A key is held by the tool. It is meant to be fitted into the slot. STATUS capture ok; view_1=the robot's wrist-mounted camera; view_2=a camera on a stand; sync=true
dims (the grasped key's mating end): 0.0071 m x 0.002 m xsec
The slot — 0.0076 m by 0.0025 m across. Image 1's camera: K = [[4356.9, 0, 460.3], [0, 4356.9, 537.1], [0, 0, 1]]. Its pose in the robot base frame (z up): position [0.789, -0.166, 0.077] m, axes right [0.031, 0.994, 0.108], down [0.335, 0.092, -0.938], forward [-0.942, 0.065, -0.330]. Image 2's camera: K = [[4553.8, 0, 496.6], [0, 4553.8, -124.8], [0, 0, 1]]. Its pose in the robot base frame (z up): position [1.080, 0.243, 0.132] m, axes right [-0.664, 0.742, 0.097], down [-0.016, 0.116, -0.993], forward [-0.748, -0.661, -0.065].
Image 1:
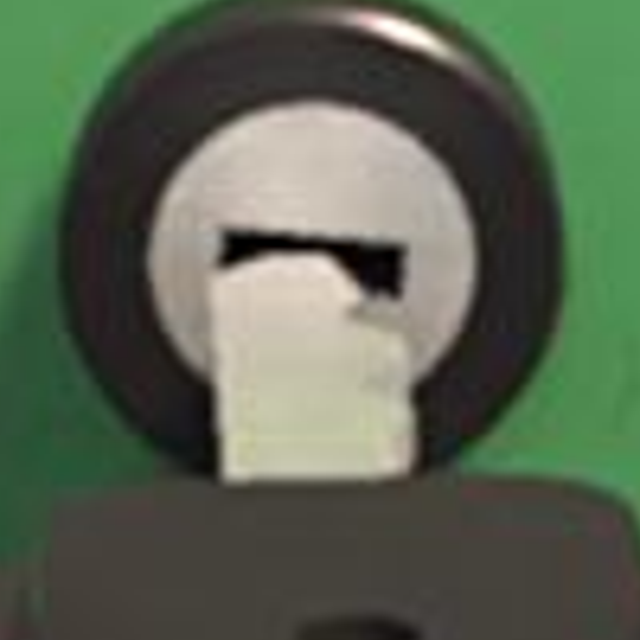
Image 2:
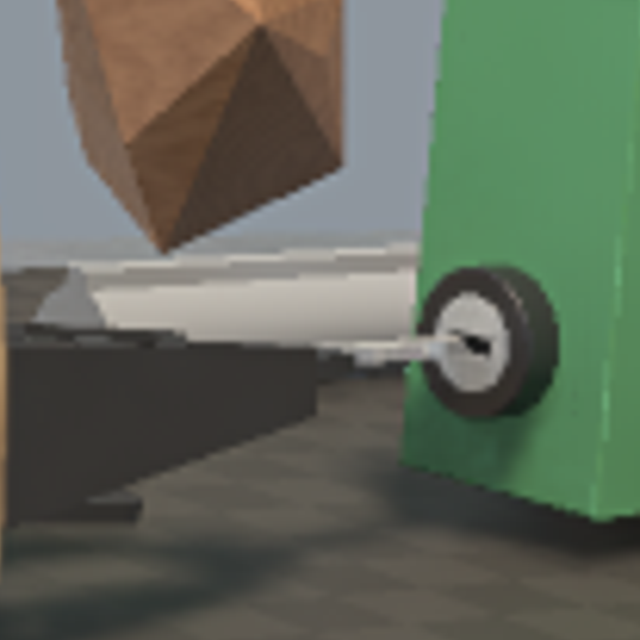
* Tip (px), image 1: (297, 279)
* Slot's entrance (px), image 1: (312, 262)
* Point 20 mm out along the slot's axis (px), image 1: (311, 413)
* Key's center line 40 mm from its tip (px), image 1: (347, 614)
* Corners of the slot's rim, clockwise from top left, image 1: (221, 224), (408, 242), (402, 300), (216, 282)
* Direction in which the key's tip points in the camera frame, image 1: [-0.07, -0.32, 0.94]
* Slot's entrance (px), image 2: (471, 343)
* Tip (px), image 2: (460, 345)
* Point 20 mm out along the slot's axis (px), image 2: (370, 352)
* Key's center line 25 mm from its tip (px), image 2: (339, 355)
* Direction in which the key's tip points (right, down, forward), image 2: [0.63, 0.03, 0.78]
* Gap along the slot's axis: 1.5 mm
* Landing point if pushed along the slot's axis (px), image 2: (467, 345)
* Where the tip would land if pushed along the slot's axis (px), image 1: (297, 268)

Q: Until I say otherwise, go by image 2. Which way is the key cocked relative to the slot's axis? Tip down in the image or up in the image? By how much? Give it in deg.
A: 0°

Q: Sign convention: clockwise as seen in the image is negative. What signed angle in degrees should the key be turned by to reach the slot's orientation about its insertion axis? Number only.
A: -6

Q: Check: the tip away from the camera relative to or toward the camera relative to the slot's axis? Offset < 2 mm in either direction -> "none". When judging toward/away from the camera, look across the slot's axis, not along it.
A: none

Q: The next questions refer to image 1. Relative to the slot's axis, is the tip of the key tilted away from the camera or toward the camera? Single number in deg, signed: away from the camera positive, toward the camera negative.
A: 1

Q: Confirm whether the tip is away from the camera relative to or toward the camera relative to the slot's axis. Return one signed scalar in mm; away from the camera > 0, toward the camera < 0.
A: 0.3
